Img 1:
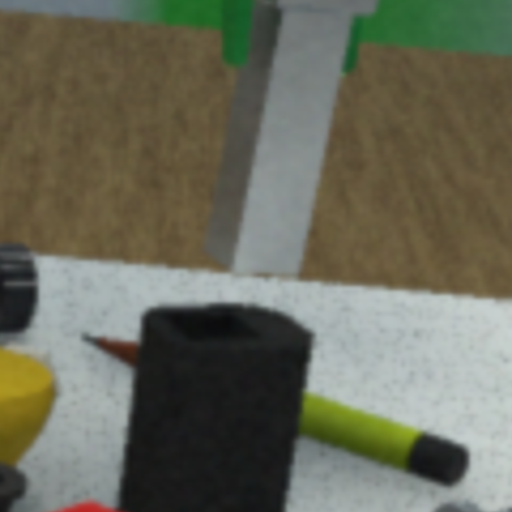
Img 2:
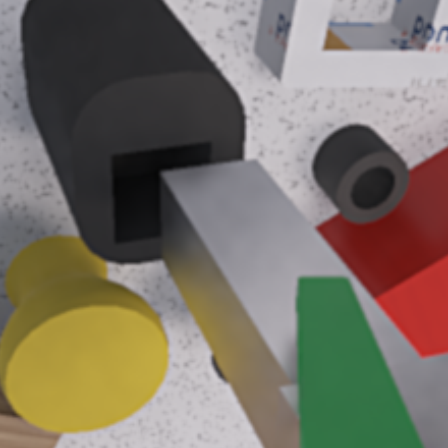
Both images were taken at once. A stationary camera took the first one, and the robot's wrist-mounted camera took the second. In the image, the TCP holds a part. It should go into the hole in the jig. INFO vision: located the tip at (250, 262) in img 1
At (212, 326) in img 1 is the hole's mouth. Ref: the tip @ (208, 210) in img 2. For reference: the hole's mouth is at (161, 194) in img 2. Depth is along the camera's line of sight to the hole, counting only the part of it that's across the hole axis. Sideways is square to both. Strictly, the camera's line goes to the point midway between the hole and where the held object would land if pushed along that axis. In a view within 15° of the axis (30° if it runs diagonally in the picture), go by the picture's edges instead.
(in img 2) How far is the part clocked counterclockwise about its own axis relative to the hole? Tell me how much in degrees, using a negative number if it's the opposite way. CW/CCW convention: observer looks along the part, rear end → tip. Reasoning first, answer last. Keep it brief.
Across its tip, its midline runs from (161, 217) to (254, 203)
Matched to the hole, that would run from (161, 217) to (254, 203)
So it's rolled about 0°
So: 0
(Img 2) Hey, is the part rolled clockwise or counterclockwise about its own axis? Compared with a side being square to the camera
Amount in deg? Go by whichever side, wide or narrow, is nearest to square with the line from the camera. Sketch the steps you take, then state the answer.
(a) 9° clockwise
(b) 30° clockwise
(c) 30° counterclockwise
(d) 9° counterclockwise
Across its tip, its midline runs from (161, 217) to (254, 203)
Square to the camera, that would run from (168, 238) to (249, 182)
So it's rolled about 30° clockwise
So: b
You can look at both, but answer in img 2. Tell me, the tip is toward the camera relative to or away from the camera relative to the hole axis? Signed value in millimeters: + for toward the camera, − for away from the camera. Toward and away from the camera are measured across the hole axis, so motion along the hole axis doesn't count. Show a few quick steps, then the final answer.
Img 2: tip at (208, 210), hole at (161, 194)
Img 1: tip at (250, 262), hole at (212, 326)
Let g be the gap along the axis, d the offset away from img 2's camera, and s the offset to the right in img 2
s ≈ 5.2 mm
In img 2 it looks 5.8 mm out along the axis: 0.57 g + 0.82 d - 0.02 s = 5.8
In img 1 it looks 14.1 mm out along the axis: 0.96 g - 0.23 d - 0.18 s = 14.1
Solving: g = 14.9 mm, d = -3.2 mm
So: 3.2
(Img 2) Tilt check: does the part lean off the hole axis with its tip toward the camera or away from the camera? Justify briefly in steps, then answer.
Tip at (208, 210)
30 mm back along its center line: (279, 317)
If it were straight, that would be at (279, 326)
The difference has a component of 7.7 px toward the camera
At about 5.29 px/mm, that's 7.7 / 5.29 = 1.5 mm
Its rear end leans asin(1.5 / 30) = 3° that way, so its tip points away from the camera
So: away
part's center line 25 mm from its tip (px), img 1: (274, 145)
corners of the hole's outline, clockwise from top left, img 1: (160, 314), (233, 312), (266, 338), (190, 340)
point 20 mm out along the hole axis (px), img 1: (225, 235)
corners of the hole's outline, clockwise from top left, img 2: (110, 154), (211, 141), (208, 229), (114, 244)
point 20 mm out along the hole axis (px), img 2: (197, 258)
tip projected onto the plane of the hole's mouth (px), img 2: (180, 164)
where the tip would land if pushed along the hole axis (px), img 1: (240, 330)
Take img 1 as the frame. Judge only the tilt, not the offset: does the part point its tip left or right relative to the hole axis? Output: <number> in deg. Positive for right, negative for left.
-3
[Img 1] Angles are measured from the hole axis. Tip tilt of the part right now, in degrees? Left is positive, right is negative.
+3°
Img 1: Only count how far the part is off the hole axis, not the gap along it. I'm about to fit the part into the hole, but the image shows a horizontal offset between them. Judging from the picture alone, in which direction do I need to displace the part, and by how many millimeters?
Left, 6.0 mm.
